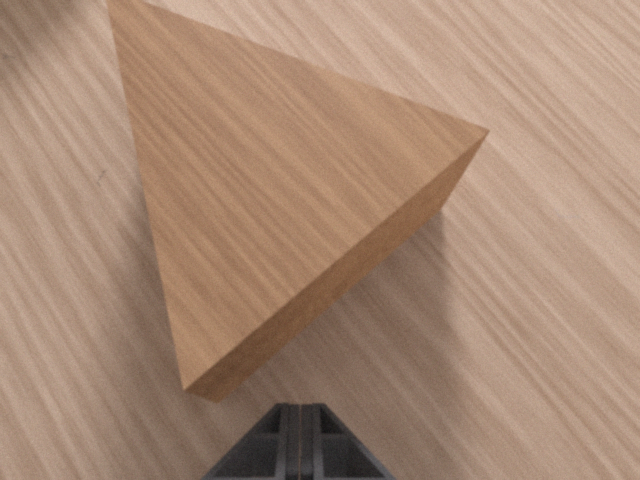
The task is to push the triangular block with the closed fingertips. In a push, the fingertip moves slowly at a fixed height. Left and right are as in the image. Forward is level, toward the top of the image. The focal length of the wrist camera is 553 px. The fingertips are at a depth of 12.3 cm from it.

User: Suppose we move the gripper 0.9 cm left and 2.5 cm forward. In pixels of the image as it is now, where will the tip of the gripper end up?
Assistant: [264, 308]

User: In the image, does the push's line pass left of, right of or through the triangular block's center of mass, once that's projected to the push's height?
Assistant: Left of it

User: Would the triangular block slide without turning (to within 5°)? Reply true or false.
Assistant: false

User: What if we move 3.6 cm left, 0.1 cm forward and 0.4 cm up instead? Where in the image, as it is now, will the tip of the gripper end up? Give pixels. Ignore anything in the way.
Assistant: [130, 412]

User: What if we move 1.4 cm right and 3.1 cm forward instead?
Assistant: [357, 284]
